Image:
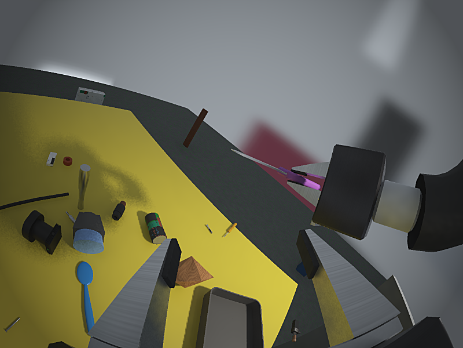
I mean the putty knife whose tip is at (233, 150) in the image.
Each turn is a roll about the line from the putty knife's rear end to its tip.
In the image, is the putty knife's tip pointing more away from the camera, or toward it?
toward
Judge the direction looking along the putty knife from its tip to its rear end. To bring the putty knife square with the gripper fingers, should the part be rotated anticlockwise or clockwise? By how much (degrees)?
anticlockwise, 10°
